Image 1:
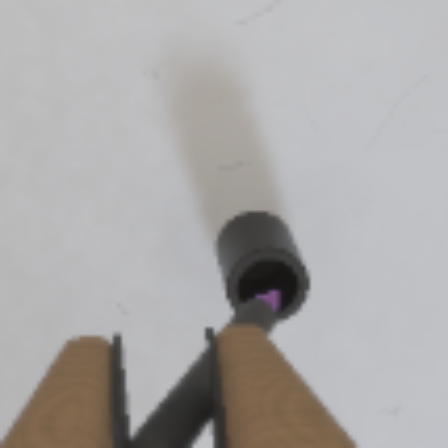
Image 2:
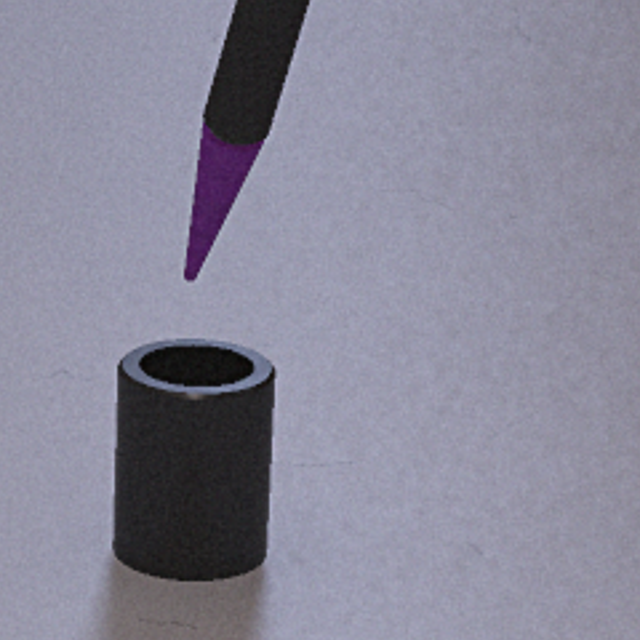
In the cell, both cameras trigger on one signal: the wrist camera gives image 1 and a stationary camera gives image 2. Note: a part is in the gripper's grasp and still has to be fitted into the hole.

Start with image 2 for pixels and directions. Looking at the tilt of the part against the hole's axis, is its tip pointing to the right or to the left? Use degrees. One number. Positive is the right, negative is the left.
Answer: -12
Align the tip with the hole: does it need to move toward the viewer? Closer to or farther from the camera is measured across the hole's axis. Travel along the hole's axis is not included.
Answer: No
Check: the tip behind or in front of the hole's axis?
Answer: In front
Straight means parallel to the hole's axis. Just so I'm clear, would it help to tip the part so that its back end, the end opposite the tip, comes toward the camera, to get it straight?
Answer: No
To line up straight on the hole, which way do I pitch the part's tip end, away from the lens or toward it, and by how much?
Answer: Toward the lens, 17°
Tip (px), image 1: (275, 293)
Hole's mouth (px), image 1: (268, 287)
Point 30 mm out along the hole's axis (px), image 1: (293, 365)
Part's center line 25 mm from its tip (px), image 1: (248, 328)
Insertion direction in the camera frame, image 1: [-0.09, -0.37, 0.92]
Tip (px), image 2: (189, 277)
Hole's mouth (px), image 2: (196, 365)
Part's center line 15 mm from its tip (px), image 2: (229, 146)
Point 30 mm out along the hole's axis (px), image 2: (208, 54)
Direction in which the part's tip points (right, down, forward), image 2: [-0.23, 0.75, 0.62]
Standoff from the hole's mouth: 9.7 mm
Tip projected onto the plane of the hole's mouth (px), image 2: (186, 376)
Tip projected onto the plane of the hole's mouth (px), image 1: (267, 271)
